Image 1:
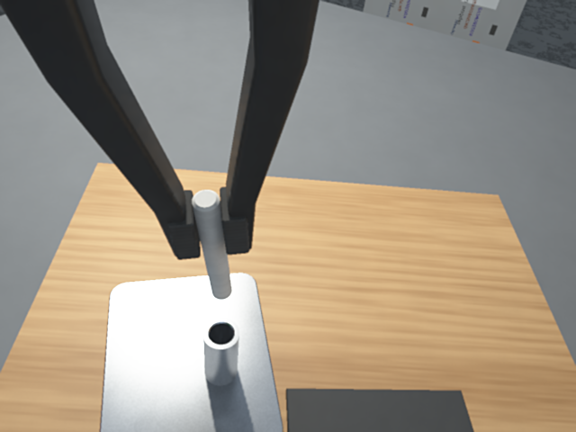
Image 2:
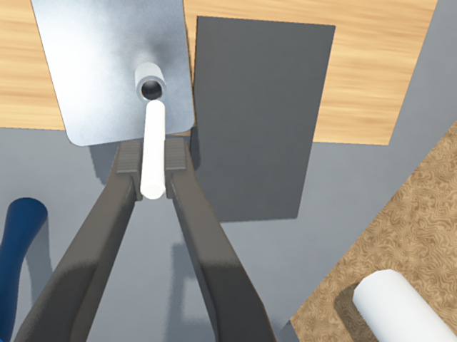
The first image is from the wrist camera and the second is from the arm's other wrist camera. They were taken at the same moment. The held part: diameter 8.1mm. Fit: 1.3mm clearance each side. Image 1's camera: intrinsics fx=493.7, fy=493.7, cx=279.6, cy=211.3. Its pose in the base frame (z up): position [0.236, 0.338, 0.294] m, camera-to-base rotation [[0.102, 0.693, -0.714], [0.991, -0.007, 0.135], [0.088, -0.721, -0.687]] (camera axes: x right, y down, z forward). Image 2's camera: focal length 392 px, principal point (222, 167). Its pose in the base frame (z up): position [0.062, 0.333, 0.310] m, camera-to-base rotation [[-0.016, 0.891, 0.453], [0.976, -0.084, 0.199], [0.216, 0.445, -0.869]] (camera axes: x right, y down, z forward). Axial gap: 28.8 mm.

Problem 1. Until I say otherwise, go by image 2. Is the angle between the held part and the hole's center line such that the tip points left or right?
right
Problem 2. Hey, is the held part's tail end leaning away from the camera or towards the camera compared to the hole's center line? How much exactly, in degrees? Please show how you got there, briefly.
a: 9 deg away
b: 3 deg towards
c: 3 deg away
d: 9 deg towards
Tip at (155, 107)
50 mm back along its center line: (153, 175)
If it were straight, that would be at (165, 153)
The difference has a component of 19.6 px away from the camera
At about 2.61 px/mm, that's 19.6 / 2.61 = 7.5 mm
Its tail end leans asin(7.5 / 50) = 9° that way, so its tip points towards the camera
Answer: a
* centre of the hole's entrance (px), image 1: (221, 332)
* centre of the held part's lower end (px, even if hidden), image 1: (222, 291)
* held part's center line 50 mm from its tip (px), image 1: (208, 216)
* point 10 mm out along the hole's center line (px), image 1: (221, 319)
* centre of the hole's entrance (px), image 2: (151, 90)
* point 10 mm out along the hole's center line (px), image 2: (152, 96)
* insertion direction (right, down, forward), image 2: [-0.22, -0.45, 0.87]
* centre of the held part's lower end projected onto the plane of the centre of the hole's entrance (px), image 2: (152, 90)
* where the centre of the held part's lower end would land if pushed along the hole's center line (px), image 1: (221, 332)
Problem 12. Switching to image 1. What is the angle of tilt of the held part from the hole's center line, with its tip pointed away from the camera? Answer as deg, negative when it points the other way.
10
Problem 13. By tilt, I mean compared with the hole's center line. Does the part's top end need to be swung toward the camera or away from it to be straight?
The top end needs to be swung away from the camera.
